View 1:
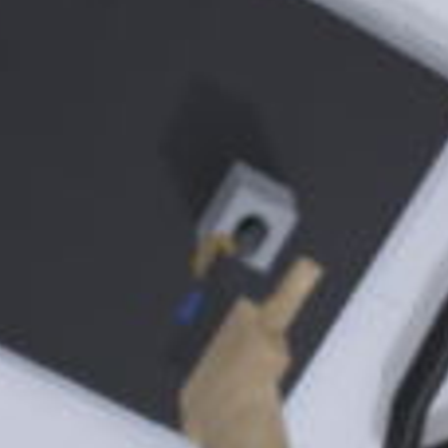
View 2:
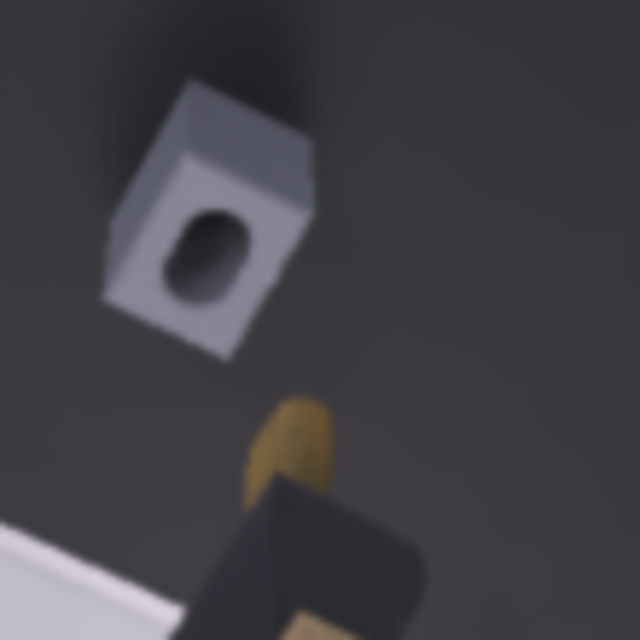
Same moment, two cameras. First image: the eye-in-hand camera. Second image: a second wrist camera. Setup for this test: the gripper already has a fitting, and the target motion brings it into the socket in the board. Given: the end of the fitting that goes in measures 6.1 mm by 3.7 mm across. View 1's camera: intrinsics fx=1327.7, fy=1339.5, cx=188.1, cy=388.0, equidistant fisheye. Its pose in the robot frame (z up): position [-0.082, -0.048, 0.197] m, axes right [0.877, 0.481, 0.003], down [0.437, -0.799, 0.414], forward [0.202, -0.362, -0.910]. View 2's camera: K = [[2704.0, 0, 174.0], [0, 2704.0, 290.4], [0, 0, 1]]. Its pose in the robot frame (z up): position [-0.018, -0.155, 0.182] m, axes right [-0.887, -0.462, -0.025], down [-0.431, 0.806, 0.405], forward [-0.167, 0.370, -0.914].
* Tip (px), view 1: (214, 254)
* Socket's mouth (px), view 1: (247, 238)
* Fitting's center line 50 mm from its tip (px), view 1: (243, 443)
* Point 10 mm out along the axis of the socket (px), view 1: (251, 262)
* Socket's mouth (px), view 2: (207, 258)
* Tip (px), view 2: (291, 441)
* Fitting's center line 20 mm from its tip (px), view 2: (284, 613)
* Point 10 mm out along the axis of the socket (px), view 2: (205, 324)
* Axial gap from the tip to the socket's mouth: 18.1 mm
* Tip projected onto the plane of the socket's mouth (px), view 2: (287, 313)
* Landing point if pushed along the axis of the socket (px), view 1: (211, 211)
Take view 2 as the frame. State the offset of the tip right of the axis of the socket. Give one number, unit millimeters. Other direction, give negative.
5.1
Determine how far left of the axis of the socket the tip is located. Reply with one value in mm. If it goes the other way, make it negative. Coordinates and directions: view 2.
-5.1
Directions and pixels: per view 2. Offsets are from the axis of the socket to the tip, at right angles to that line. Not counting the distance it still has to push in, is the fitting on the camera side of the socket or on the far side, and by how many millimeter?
On the far side, 3.8 mm.
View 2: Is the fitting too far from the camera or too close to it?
Too far from the camera, by 3.8 mm.
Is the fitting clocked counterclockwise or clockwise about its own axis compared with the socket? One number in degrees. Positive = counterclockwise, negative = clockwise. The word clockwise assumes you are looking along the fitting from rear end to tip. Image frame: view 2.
-1
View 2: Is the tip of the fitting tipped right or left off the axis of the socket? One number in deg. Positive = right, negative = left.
2
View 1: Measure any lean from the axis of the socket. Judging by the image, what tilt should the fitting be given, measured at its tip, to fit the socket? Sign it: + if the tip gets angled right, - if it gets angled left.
2°
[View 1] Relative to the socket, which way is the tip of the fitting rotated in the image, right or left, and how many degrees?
Left, 2 degrees
